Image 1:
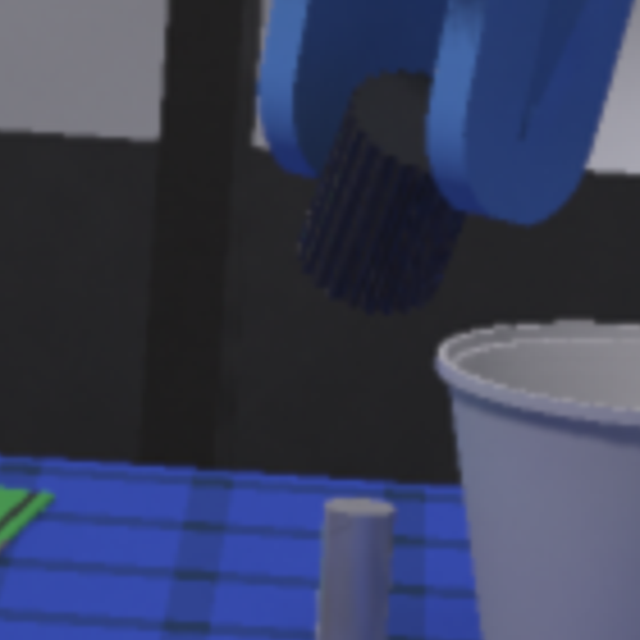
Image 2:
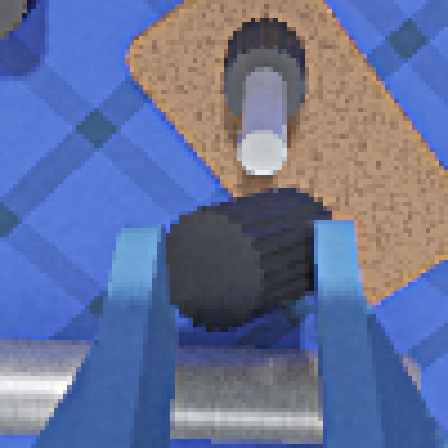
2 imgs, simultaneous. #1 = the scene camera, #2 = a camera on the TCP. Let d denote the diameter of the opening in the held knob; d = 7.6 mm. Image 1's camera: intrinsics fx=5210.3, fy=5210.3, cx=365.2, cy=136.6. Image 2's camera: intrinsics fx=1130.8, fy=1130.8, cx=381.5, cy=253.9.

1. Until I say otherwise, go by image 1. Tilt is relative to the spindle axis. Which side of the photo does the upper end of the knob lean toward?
The right.
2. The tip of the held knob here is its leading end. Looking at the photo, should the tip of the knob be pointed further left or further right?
It should be pointed further right.
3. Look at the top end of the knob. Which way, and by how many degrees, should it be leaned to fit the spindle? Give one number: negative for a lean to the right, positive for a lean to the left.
+13°
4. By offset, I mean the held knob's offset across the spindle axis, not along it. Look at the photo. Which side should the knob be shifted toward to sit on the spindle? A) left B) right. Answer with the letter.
B
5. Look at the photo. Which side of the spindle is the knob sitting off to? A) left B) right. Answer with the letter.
A
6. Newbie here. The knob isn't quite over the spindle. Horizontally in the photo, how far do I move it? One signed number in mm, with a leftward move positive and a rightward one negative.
-0.9 mm
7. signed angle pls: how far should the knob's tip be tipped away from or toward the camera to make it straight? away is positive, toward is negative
-31°
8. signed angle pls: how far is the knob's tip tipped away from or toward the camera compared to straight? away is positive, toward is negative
+31°
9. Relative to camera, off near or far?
Far
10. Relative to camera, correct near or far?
Near
